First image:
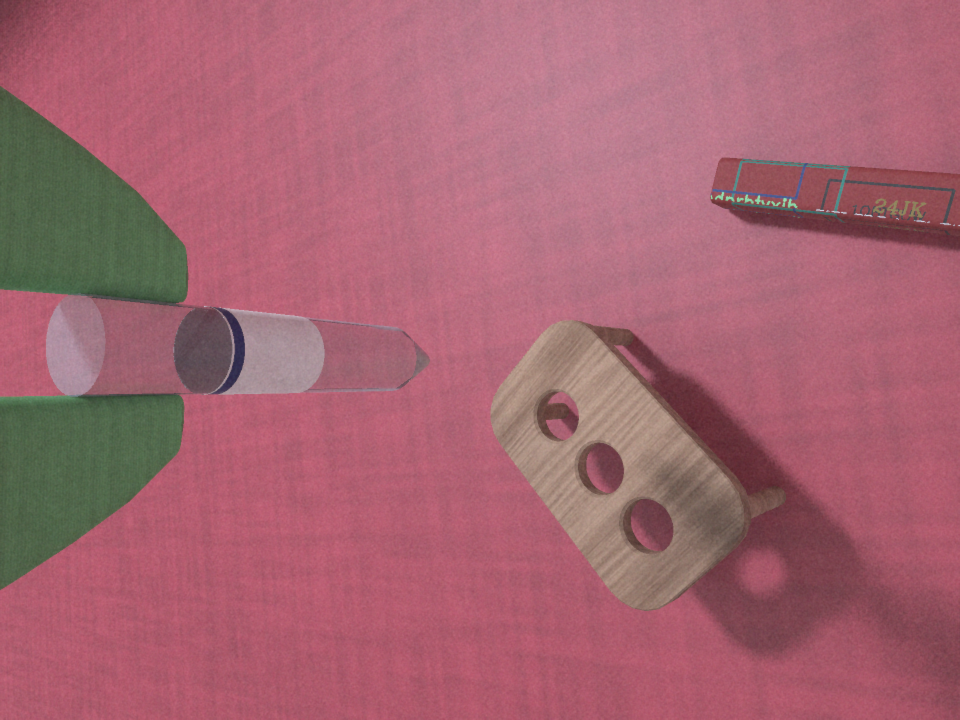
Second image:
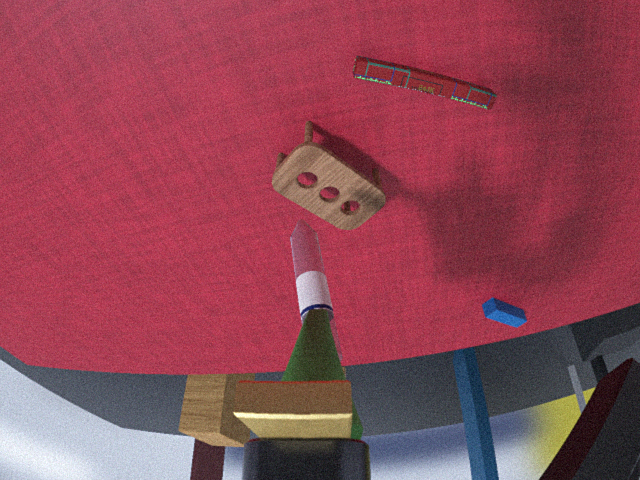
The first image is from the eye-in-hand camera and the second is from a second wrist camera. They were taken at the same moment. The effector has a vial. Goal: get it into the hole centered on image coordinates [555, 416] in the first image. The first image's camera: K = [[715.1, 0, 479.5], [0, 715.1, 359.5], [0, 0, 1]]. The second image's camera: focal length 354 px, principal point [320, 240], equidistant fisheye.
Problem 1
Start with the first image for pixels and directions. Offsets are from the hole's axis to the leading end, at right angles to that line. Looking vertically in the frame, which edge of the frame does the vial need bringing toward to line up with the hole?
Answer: The bottom edge

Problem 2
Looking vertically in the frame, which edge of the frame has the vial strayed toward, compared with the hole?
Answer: The top edge

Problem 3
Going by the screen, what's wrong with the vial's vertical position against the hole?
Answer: It's high

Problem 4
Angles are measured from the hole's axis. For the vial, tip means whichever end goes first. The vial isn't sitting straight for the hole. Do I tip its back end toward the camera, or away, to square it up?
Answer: Away

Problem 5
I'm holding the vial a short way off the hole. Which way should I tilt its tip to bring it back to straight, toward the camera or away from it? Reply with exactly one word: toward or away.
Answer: toward

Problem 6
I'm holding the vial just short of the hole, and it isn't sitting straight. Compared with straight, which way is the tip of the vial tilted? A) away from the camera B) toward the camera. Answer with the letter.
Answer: A
